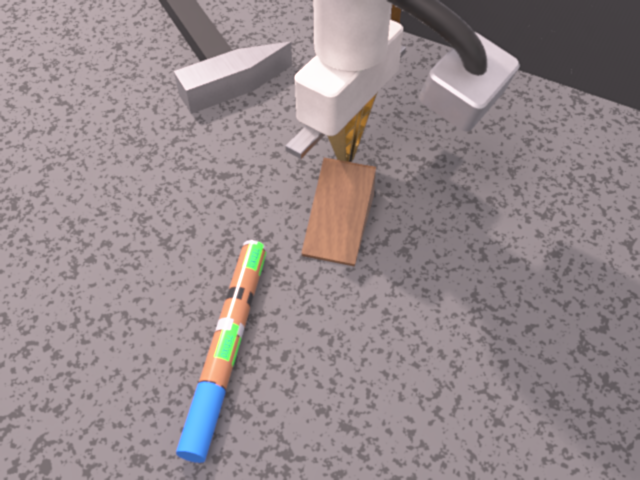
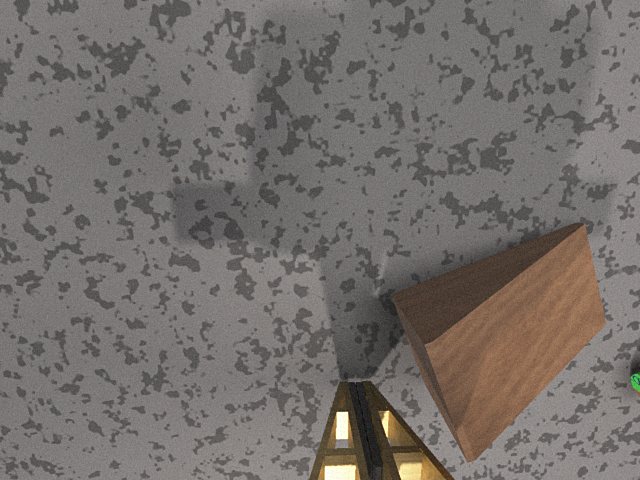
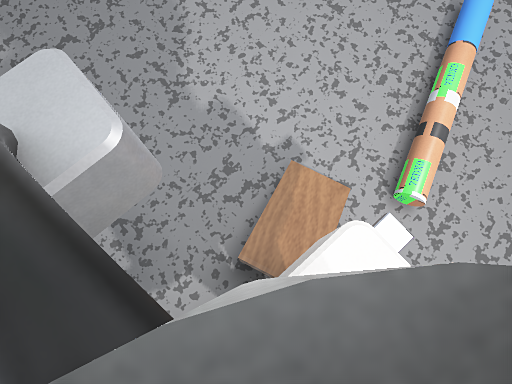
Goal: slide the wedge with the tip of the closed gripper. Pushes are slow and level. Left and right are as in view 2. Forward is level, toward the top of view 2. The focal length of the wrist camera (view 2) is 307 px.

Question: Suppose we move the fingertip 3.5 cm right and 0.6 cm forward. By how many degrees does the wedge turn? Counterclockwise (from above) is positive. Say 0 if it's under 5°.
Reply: 30

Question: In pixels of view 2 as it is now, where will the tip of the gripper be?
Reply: [460, 371]

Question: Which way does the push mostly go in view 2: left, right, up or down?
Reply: right

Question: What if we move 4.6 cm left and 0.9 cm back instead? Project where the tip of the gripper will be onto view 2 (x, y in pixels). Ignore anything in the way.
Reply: [214, 415]

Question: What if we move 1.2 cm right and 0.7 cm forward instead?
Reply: [392, 369]

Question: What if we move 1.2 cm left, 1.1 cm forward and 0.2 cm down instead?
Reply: [318, 356]
